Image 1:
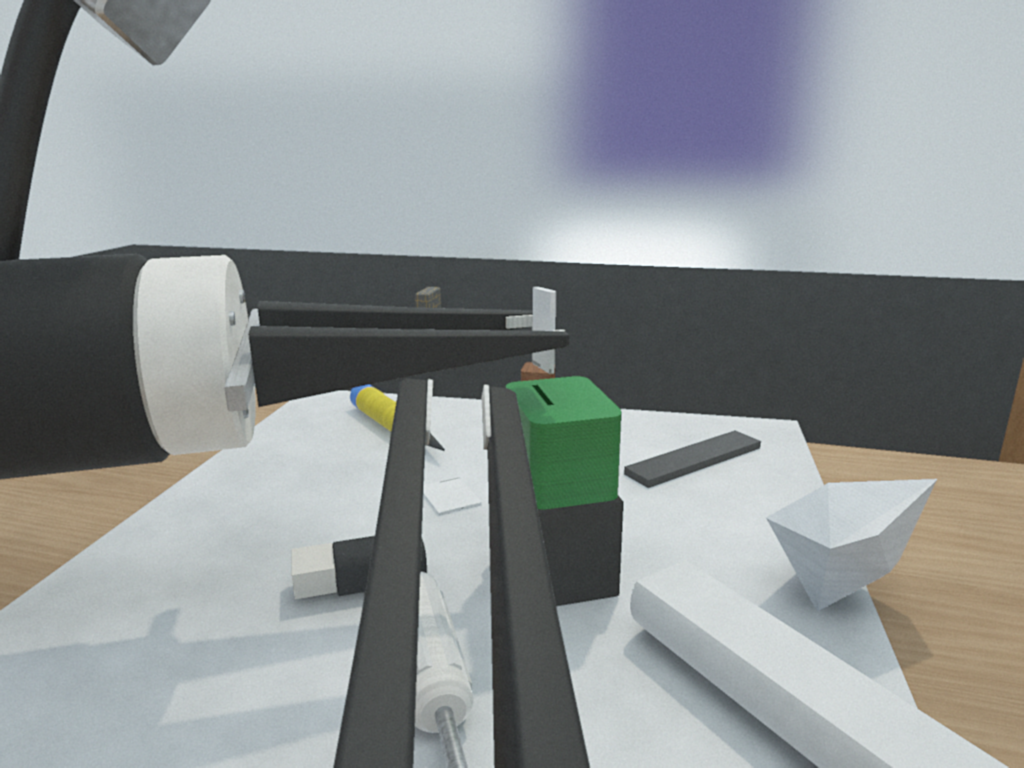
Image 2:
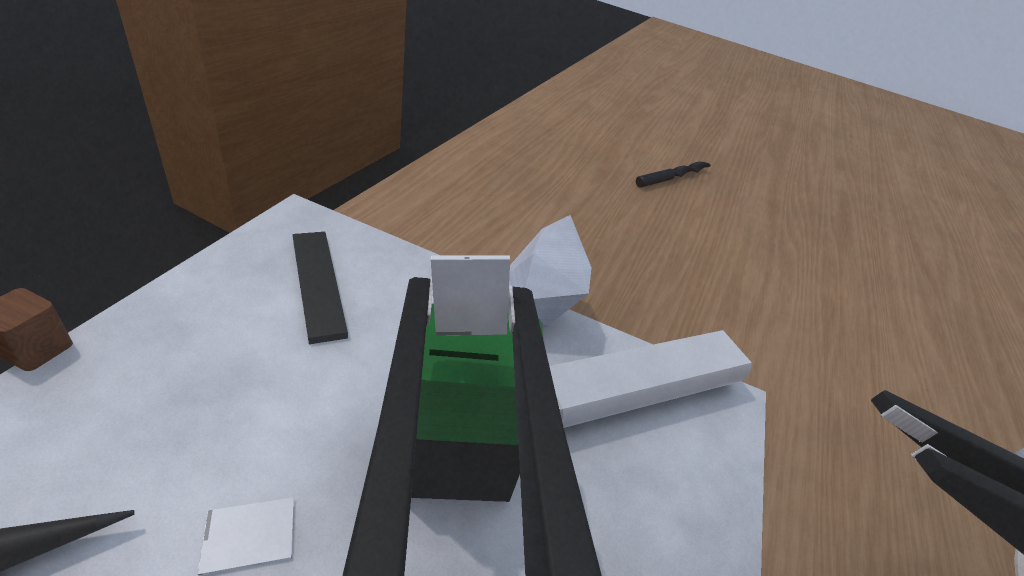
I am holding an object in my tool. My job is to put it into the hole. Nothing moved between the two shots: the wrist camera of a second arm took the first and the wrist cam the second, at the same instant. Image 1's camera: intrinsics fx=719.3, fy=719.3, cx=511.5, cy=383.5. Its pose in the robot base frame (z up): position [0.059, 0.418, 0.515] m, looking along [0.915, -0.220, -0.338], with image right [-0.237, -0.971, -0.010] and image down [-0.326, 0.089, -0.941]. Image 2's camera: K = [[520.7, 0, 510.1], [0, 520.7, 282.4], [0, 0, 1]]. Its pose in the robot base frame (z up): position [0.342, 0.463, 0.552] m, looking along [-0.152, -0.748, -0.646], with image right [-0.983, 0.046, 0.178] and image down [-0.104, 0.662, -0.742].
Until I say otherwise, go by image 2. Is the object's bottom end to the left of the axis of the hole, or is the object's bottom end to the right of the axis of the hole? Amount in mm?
1.1 mm right
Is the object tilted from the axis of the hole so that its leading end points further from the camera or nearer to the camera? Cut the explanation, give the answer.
Nearer
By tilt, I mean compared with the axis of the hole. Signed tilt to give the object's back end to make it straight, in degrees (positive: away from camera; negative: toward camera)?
-2°
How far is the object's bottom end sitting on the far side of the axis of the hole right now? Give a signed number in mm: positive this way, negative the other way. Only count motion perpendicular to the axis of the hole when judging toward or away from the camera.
-0.1
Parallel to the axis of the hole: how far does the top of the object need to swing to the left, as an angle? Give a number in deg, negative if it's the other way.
-8
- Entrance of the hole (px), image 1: [542, 394]
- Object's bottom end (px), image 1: [542, 368]
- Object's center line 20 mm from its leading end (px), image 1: [543, 319]
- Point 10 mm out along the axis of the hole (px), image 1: [542, 371]
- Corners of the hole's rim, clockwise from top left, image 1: [531, 385], [537, 384], [554, 404], [547, 405]
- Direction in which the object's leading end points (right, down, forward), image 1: [-0.01, 0.98, 0.20]
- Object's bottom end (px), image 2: [471, 333]
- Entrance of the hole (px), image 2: [464, 355]
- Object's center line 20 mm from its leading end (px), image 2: [470, 287]
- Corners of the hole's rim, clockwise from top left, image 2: [429, 349], [498, 354], [498, 360], [429, 355]
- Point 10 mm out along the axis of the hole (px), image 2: [467, 336]
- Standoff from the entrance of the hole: 11.8 mm
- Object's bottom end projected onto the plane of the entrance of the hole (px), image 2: [467, 355]
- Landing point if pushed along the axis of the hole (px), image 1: [542, 395]
